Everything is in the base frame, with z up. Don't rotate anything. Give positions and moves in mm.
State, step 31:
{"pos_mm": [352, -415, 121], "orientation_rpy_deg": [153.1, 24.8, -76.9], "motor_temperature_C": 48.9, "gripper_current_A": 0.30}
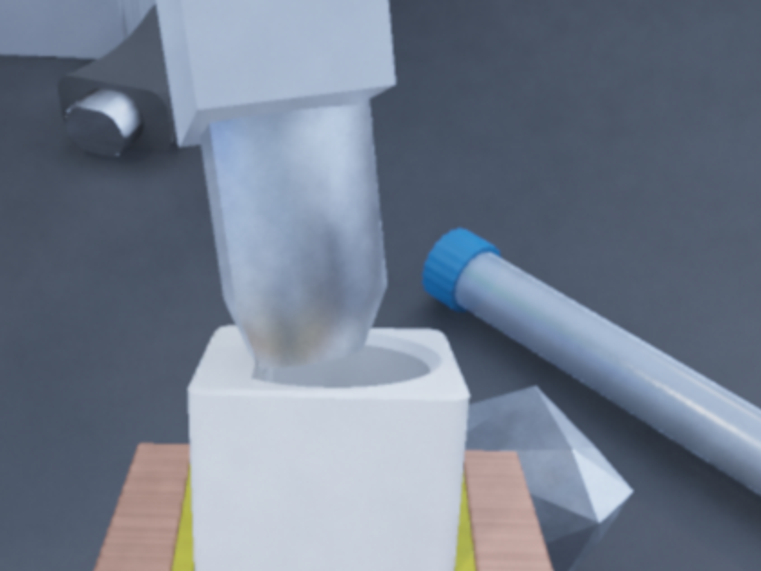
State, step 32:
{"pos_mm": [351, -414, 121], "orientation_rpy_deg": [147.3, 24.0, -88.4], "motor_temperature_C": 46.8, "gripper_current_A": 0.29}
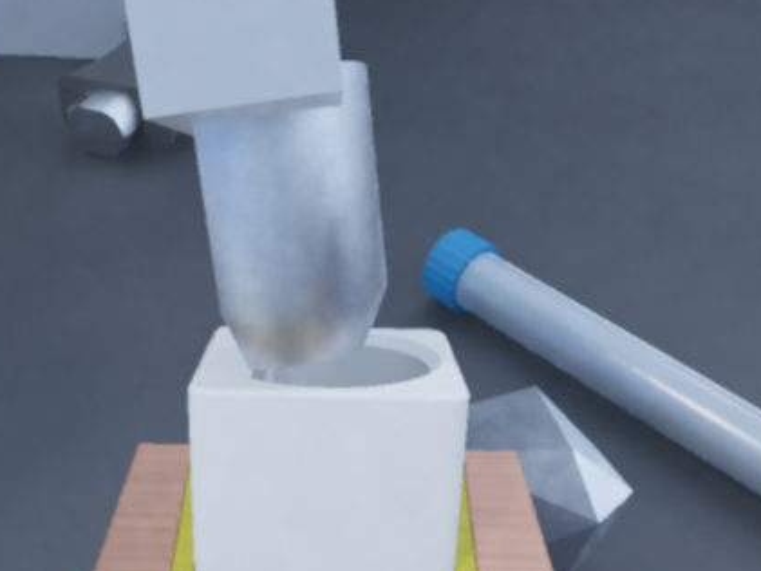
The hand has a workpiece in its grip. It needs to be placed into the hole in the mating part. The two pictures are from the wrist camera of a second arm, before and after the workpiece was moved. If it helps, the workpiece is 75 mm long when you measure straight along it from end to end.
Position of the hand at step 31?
[352, -415, 121]
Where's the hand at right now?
[351, -414, 121]
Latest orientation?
[147.3, 24.0, -88.4]
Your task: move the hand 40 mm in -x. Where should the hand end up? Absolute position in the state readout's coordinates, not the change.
[311, -414, 121]
